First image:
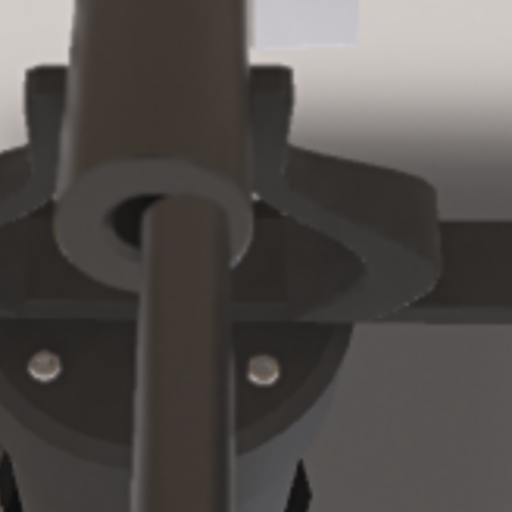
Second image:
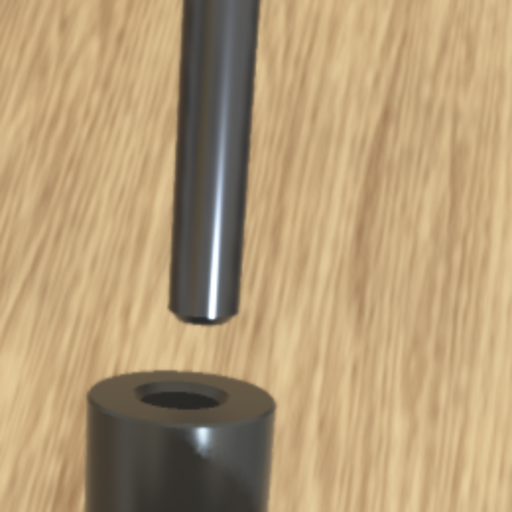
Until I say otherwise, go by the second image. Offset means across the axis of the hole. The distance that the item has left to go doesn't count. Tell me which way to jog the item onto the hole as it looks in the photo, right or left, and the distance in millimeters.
Left, 2.3 millimeters
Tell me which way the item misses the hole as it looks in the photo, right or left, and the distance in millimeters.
Right, 2.3 millimeters
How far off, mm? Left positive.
-2.3 mm
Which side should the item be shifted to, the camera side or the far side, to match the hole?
The camera side, 10.3 mm.
